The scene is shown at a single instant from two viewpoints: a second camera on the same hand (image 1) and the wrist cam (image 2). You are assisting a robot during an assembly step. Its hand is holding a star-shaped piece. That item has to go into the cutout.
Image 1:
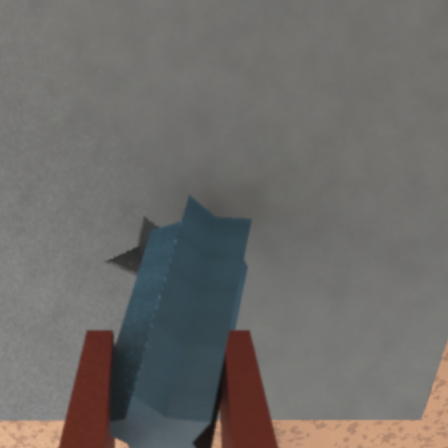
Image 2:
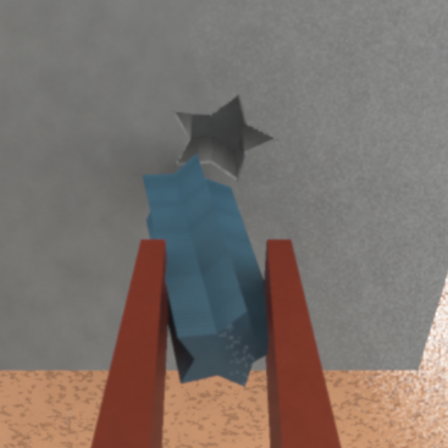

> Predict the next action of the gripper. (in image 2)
Tilt the star-shaped piece's back end 11 degrees left and 4 degrees farther from the camera, pivoting on its tip. Move the star-shaped piece 0.48 cm right and 0.66 cm closer to the camera. Then push it straight in.

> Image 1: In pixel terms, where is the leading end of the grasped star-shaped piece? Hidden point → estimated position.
[205, 237]

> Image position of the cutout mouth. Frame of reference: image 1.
[163, 261]

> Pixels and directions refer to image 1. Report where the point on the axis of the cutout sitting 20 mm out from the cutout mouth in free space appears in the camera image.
[163, 381]

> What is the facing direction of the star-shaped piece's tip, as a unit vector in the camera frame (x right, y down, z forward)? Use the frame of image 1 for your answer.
[0.20, -0.74, 0.64]

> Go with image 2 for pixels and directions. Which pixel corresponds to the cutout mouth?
[220, 139]

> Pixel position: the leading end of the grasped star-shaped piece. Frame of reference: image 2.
[183, 193]

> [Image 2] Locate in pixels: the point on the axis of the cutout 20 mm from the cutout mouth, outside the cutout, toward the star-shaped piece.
[221, 249]

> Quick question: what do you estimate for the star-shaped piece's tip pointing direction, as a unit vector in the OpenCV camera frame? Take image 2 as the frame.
[-0.20, -0.65, 0.74]

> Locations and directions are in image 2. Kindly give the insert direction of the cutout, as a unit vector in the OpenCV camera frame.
[0.00, -0.71, 0.70]

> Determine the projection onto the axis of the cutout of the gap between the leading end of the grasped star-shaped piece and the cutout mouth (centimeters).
0.32 cm

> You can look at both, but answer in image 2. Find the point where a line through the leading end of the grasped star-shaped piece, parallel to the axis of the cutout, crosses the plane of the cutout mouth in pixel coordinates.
[184, 177]

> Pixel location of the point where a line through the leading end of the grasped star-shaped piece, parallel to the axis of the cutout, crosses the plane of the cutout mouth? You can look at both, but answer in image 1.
[204, 220]
